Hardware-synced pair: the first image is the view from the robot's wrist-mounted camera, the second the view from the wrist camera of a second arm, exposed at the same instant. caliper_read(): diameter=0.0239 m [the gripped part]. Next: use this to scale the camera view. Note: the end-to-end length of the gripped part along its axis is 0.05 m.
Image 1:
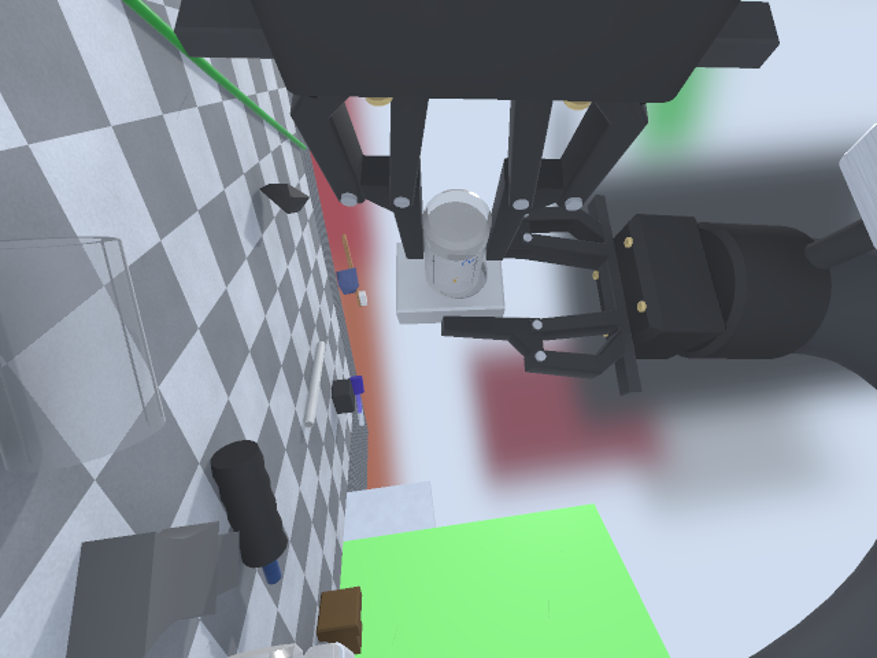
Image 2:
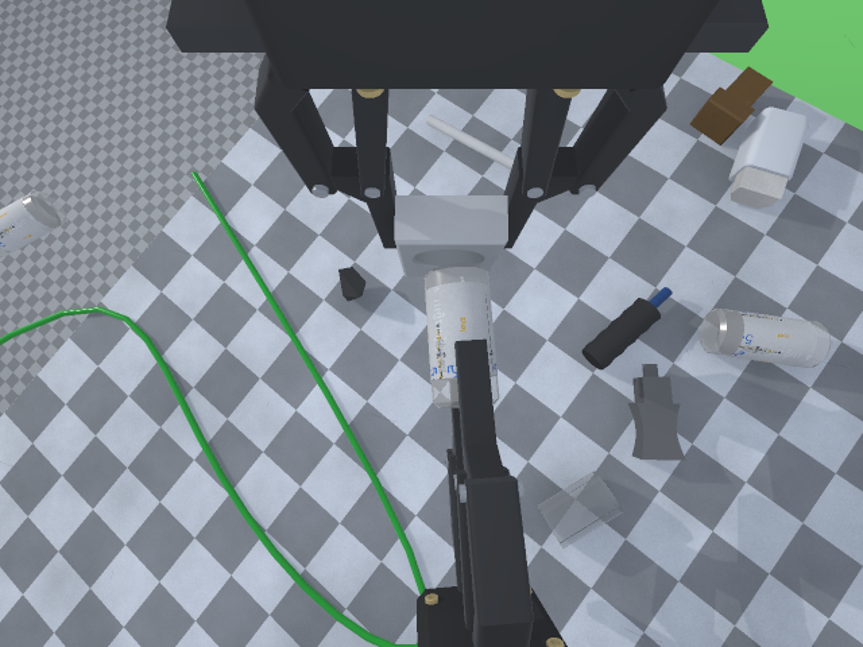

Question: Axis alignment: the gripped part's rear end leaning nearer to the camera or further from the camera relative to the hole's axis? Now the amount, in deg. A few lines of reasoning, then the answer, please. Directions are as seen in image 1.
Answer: Leading end at (451, 274)
30 mm back along its center line: (454, 243)
If it were straight, that would be at (450, 239)
The difference has a component of 4.4 px nearer to the camera
At about 2.26 px/mm, that's 4.4 / 2.26 = 1.9 mm
Its rear end leans asin(1.9 / 30) = 4° that way, so its leading end points further from the camera
Answer: 4° nearer

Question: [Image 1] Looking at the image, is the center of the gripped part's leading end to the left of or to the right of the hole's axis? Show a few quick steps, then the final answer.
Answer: Leading end at (451, 274), hole at (459, 272)
Gap along the axis ≈ 3.4 mm
Pushed straight in, it lands at (451, 278)
Its miss has a component of 7.4 px to the left
Scale that way ≈ 2.17 px/mm
Offset = 7.4 / 2.17 = 3.4 mm
Answer: left

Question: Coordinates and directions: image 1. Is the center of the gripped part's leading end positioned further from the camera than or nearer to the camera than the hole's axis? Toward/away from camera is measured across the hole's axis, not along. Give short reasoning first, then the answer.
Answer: Image 1: leading end at (451, 274), hole at (459, 272)
Image 2: leading end at (455, 271), hole at (448, 259)
Let g be the gap along the axis, d the offset away from image 1's camera, and s the offset to the right in image 1
s ≈ -3.4 mm
In image 1 it looks -1.2 mm out along the axis: 0.46 g + 0.89 d + 0.02 s = -1.2
In image 2 it looks 4.3 mm out along the axis: 0.96 g - 0.02 d - 0.26 s = 4.3
Solving: g = 3.5 mm, d = -3.1 mm
Answer: nearer

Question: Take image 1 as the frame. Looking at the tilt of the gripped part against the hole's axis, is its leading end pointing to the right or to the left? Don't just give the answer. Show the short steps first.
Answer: Leading end at (451, 274)
30 mm back along its center line: (454, 243)
If it were straight, that would be at (450, 239)
The difference has a component of 4.0 px to the right
At about 2.6 px/mm, that's 4.0 / 2.6 = 1.5 mm
Its rear end leans asin(1.5 / 30) = 3° that way, so its leading end points to the left
Answer: left
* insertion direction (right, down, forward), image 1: [0.04, 0.34, 0.94]
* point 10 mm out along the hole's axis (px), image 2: (448, 286)
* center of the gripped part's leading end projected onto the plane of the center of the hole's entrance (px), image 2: (455, 262)
